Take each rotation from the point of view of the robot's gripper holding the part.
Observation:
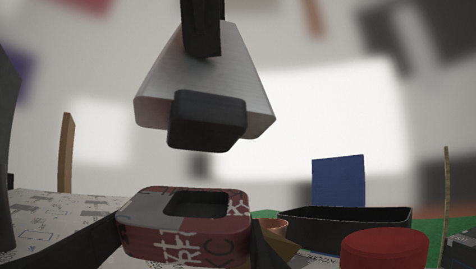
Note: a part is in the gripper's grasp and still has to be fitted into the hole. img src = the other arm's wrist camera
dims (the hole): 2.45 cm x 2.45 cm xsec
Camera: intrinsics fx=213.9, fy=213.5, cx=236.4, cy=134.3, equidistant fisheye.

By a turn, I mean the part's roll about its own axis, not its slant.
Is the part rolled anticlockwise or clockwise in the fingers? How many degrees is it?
22 deg anticlockwise
